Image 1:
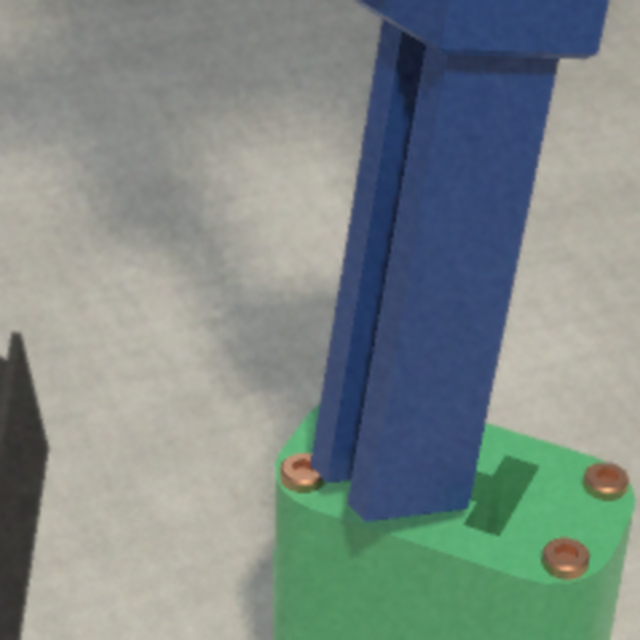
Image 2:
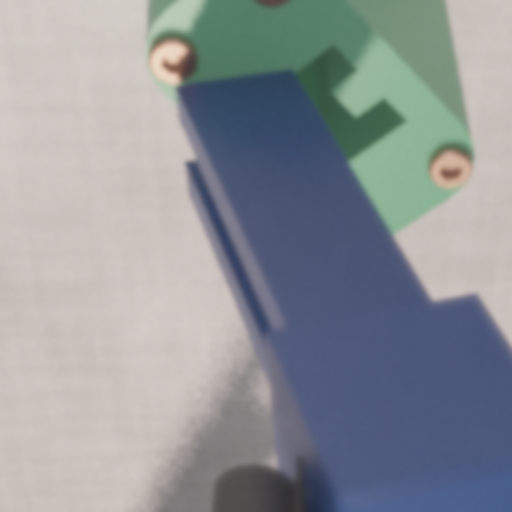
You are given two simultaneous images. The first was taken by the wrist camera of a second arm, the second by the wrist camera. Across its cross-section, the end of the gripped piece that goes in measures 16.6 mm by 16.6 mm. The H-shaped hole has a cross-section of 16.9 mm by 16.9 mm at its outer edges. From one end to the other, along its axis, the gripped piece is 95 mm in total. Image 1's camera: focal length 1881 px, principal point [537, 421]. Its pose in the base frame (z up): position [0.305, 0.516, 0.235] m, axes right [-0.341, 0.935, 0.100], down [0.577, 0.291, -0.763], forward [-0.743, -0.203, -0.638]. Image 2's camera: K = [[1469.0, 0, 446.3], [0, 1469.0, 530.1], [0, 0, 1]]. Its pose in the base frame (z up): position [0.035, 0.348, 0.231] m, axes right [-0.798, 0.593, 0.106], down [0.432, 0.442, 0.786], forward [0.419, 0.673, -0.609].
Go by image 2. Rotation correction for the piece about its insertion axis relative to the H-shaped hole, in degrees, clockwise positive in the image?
-39
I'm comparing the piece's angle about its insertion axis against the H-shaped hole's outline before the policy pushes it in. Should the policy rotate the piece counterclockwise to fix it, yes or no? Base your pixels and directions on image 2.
Yes.
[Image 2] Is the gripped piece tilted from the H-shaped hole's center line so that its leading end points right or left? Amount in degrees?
13 degrees left
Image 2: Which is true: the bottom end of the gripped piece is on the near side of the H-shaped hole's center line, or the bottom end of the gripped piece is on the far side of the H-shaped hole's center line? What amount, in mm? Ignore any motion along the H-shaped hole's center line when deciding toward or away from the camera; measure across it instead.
0.4 mm to the near side
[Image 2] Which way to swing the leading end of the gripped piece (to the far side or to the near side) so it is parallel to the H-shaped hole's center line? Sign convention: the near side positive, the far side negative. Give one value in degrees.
10
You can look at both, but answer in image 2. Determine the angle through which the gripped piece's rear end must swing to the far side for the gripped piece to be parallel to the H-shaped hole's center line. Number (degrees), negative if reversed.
10
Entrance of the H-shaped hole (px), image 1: [466, 483]
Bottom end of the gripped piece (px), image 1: [388, 489]
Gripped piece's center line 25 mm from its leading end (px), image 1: [417, 327]
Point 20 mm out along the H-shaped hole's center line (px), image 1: [476, 375]
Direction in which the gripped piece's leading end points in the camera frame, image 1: [-0.19, 0.89, 0.40]
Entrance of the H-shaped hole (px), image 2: [326, 116]
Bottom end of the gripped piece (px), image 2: [238, 130]
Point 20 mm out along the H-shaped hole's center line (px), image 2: [334, 206]
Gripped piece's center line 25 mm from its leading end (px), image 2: [281, 215]
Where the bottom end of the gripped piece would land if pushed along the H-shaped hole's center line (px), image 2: [238, 116]
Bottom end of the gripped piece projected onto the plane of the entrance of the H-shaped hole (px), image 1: [387, 506]
